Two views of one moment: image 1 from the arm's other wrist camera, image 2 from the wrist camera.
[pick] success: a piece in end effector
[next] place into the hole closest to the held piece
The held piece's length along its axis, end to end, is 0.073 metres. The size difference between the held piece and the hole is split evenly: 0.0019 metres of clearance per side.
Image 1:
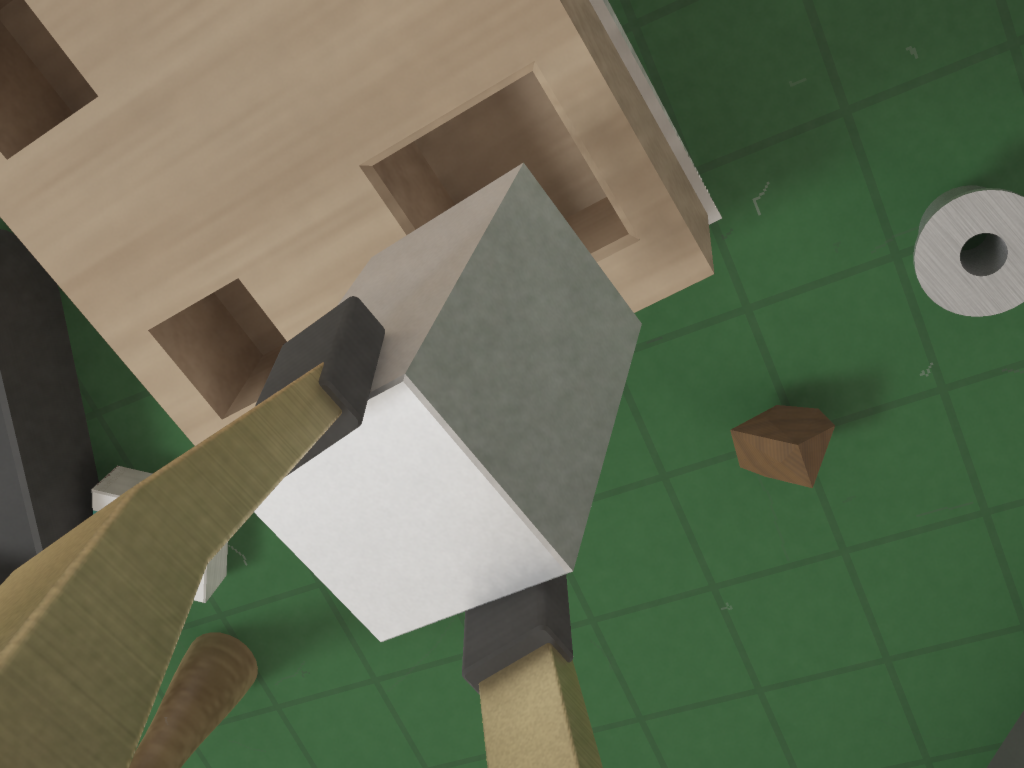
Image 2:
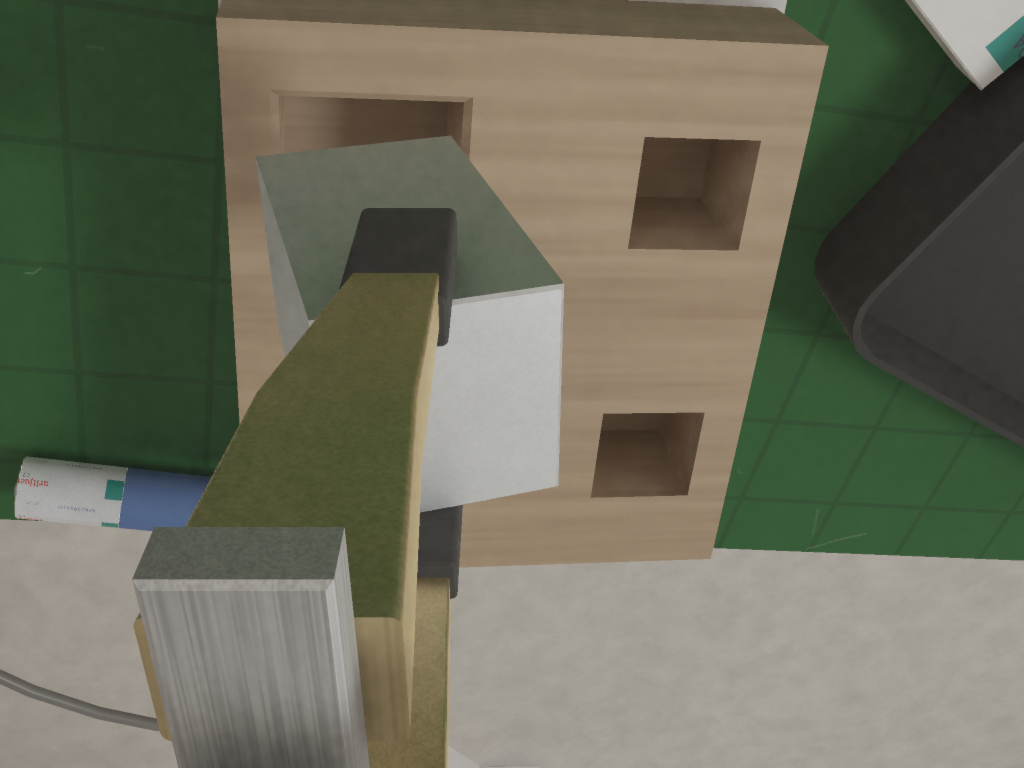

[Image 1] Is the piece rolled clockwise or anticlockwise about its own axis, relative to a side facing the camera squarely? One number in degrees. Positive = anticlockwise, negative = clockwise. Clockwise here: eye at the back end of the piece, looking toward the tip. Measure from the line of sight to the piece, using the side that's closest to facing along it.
-30

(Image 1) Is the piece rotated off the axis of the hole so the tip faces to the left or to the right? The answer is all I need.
Right

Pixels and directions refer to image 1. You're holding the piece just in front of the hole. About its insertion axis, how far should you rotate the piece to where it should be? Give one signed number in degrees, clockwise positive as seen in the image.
+5°

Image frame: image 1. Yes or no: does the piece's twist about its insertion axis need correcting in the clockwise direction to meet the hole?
Yes

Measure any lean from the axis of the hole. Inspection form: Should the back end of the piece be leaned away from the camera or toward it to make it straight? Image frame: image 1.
The back end should be leaned 7° toward the camera.

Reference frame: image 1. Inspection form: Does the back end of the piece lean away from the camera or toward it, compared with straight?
The back end leans 7° away from the camera.

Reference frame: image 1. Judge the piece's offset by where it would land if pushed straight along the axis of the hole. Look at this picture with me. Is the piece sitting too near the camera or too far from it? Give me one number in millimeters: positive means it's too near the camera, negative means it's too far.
-1.2 mm

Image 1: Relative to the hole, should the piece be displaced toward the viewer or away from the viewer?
Toward the viewer
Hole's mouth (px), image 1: [499, 203]
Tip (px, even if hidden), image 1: [505, 288]
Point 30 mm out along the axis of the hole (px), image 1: [483, 253]
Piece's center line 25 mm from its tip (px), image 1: [473, 354]
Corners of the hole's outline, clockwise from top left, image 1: [370, 168], [531, 73], [628, 237], [471, 317]
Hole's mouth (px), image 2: [371, 188]
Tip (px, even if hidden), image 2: [361, 234]
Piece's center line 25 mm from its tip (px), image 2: [385, 284]
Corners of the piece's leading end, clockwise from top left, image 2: [258, 157], [447, 137], [452, 302], [280, 327]
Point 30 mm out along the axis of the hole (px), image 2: [376, 238]
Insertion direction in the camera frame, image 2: [-0.14, -0.53, 0.84]
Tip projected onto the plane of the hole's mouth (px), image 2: [357, 166]
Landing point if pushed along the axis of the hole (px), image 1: [525, 215]
